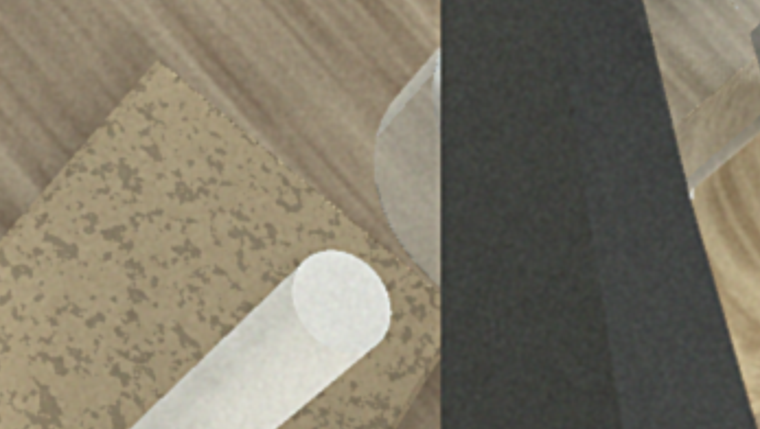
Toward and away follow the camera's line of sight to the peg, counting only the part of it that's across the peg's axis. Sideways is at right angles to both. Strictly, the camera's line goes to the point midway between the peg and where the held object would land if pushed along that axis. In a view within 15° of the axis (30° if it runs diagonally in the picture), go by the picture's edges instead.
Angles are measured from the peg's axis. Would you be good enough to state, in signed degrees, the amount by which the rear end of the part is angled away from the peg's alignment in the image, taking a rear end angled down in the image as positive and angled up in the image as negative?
-2°
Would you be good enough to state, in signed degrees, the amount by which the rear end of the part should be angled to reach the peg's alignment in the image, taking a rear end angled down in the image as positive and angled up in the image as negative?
+2°
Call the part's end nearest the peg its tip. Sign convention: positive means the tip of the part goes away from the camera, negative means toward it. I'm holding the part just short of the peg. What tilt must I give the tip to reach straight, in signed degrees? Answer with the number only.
-2
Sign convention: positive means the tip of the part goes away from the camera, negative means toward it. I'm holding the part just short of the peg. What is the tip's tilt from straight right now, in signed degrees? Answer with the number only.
2
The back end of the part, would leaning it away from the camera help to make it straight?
Yes
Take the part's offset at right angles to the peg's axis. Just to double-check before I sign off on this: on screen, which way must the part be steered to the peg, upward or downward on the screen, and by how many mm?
Upward, 2 mm
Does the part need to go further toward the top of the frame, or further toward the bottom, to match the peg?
Further toward the top
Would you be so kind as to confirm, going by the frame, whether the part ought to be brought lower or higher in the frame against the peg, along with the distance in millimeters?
Higher, 2 mm
